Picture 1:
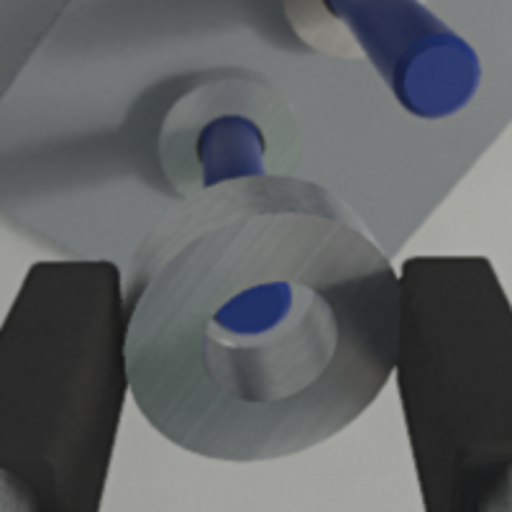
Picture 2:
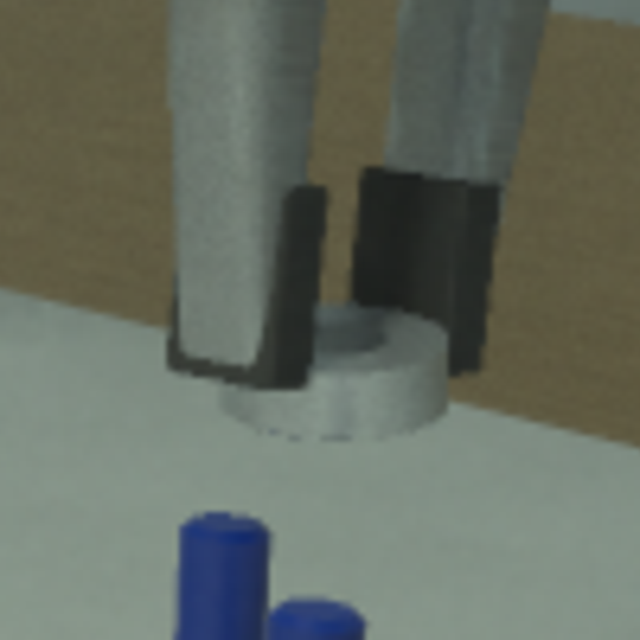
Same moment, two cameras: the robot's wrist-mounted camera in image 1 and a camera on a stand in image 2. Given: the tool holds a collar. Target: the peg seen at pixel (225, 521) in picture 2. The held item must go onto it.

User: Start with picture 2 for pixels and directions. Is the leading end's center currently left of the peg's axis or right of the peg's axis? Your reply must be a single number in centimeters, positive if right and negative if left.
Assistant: +1.21

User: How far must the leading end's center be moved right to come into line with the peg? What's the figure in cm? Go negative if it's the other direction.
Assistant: -1.21

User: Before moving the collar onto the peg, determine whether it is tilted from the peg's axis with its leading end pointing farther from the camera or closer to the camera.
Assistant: farther

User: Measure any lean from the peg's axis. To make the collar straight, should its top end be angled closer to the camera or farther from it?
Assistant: It should be angled farther from the camera.

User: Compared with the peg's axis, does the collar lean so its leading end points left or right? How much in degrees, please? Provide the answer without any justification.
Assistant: right, 3°

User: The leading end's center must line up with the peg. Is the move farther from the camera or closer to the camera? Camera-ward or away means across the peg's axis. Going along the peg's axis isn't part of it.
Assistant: farther

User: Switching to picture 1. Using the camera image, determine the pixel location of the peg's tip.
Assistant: (250, 306)

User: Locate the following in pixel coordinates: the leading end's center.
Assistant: (253, 293)

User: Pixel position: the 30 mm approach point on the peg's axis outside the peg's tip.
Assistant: (275, 496)

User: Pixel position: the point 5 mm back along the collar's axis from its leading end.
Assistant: (263, 321)

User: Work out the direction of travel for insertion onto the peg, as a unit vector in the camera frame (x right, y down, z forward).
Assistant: [-0.10, -0.30, 0.95]

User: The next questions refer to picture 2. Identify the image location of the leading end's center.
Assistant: (332, 403)

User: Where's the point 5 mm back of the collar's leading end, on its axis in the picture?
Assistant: (332, 364)

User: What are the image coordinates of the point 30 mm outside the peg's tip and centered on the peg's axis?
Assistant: (238, 285)

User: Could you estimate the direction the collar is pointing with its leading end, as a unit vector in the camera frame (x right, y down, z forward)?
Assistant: [0.06, 0.97, 0.24]

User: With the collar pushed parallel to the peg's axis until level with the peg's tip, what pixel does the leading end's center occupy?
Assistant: (325, 544)

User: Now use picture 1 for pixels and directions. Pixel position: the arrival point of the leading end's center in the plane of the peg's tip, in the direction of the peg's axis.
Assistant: (242, 210)

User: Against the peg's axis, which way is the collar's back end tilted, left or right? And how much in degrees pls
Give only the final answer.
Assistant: right, 7°

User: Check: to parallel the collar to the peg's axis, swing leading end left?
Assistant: no
